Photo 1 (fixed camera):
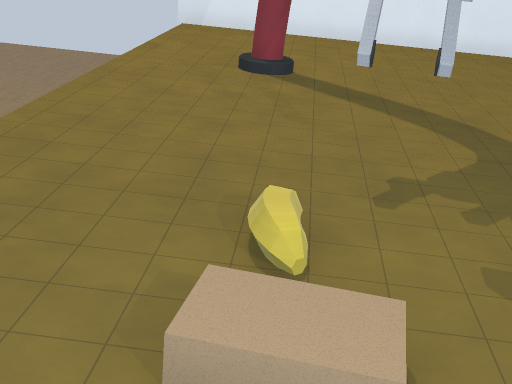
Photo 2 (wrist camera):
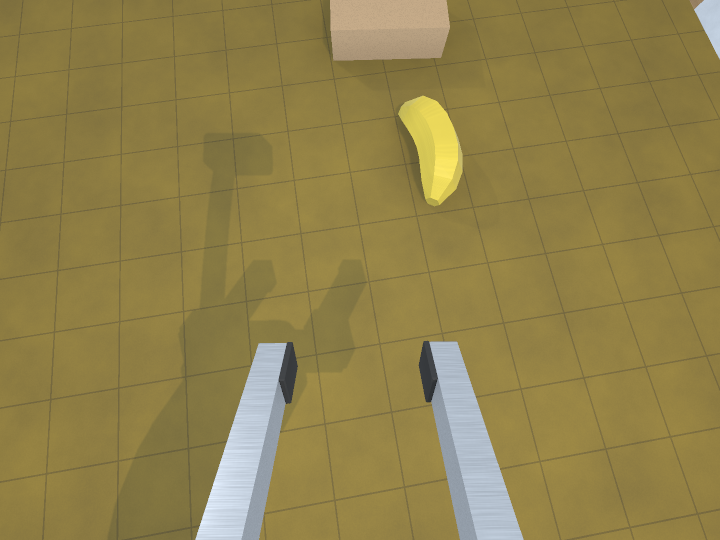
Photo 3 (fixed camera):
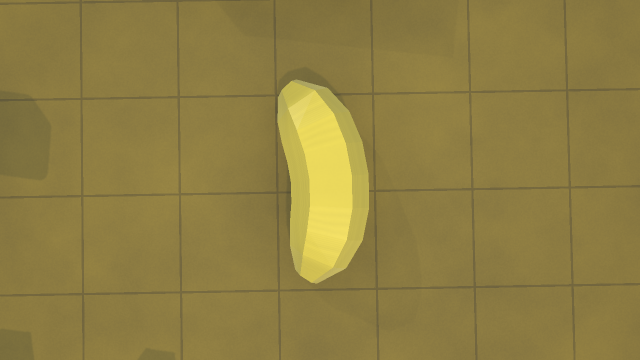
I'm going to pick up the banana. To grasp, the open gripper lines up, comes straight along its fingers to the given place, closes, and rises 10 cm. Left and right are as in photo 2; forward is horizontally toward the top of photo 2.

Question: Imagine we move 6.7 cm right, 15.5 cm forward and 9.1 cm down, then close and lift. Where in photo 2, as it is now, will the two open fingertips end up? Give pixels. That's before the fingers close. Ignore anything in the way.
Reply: [407, 152] and [470, 152]

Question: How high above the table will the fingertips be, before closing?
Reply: 1.3 cm

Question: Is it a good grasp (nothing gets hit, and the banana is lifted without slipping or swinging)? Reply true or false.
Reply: true
